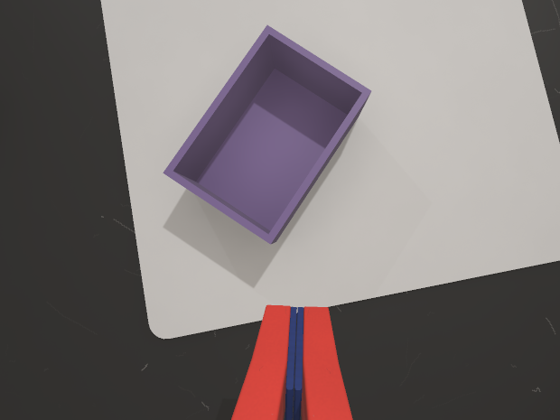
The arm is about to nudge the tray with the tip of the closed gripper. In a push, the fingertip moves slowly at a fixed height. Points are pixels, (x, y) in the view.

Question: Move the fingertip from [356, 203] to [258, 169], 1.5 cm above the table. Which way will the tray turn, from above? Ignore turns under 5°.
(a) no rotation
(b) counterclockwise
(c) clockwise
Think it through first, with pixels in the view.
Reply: In the view, it goes mostly left.
The center of mass is at [272, 143].
The push's line passes below the center of mass.
Pushing left, below the center of mass, turns it clockwise.
Answer: c
